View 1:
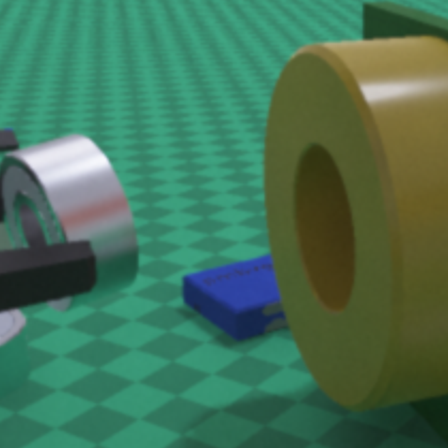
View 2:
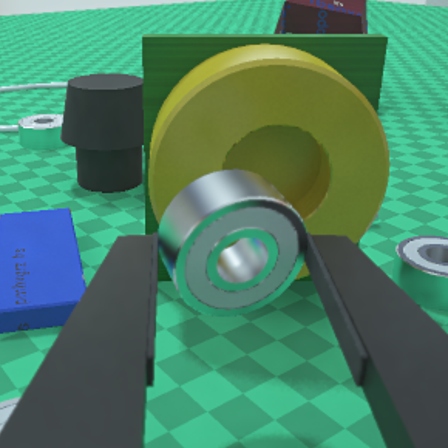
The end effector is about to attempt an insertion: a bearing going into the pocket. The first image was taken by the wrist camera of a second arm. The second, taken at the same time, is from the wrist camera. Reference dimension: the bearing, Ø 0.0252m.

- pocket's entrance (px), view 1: [322, 228]
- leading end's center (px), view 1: [97, 212]
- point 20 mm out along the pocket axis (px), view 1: [195, 246]
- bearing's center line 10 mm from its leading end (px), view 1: [37, 233]
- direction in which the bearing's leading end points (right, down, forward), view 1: [0.77, -0.31, 0.56]
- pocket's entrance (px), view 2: [275, 179]
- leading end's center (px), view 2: [222, 229]
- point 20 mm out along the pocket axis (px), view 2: [290, 213]
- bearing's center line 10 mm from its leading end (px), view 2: [241, 259]
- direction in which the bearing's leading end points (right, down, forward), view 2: [-0.28, -0.50, 0.82]
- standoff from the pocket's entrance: 31 mm
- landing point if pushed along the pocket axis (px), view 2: [211, 171]
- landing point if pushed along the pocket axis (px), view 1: [289, 189]
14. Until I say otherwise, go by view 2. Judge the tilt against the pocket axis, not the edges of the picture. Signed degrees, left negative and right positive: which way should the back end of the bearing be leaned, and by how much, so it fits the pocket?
-13°
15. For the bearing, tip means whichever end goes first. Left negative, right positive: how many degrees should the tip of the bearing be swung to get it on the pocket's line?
13°
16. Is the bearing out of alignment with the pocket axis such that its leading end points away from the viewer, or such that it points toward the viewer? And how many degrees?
12° toward
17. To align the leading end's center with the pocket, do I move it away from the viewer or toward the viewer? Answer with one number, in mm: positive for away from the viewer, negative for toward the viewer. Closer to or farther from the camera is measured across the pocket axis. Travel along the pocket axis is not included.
7
